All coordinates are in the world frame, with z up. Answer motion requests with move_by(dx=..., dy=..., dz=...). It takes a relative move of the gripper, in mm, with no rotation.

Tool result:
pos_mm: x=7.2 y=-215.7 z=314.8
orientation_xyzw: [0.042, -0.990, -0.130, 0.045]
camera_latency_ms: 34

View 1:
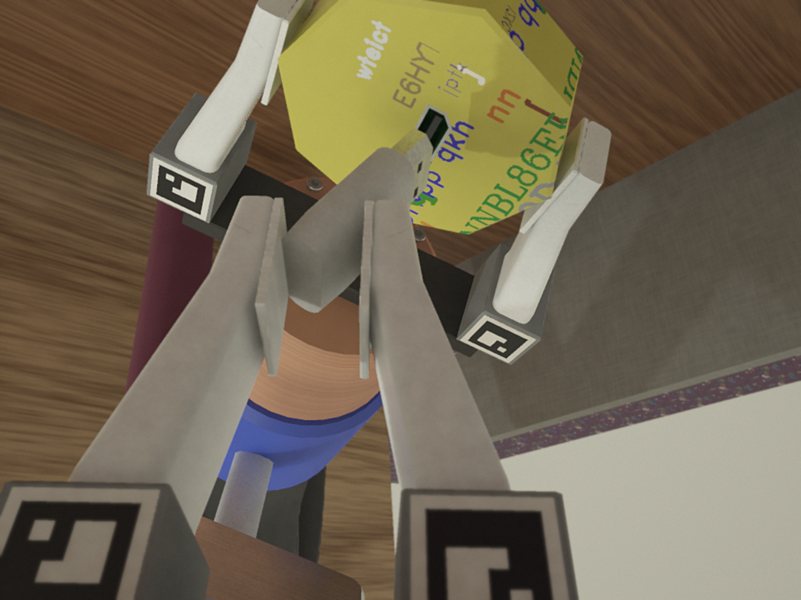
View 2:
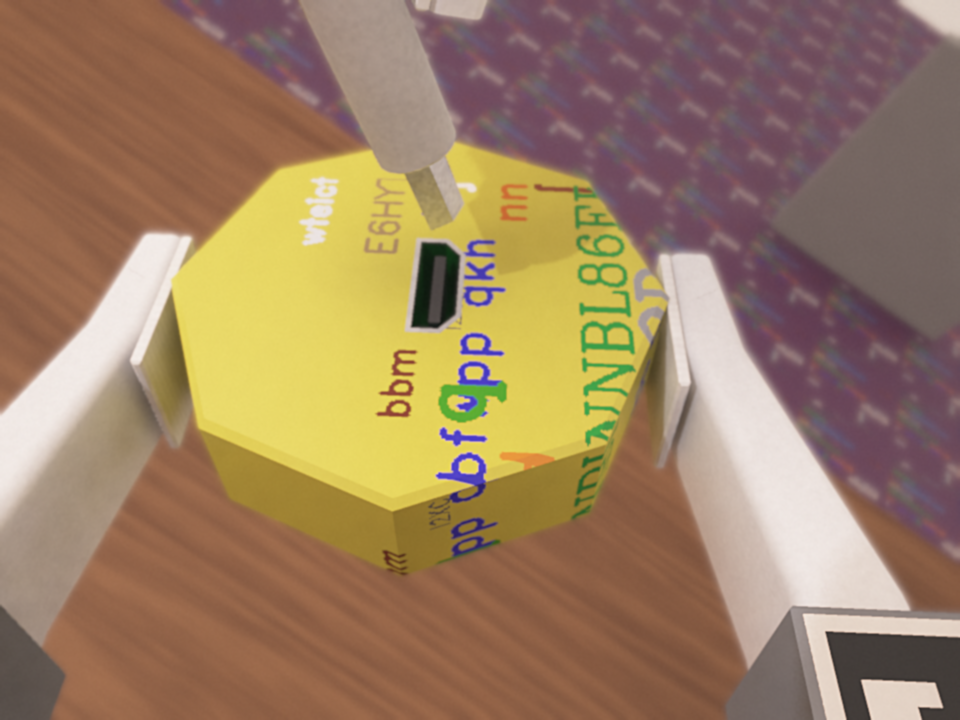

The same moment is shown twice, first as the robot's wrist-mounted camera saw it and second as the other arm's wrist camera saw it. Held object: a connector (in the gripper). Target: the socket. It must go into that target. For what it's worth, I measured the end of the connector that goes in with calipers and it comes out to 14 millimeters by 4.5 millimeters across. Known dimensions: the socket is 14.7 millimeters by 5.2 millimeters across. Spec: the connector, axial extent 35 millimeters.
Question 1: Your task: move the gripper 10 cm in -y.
move_by(dx=0.0, dy=-100.0, dz=0.0)
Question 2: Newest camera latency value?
34 ms
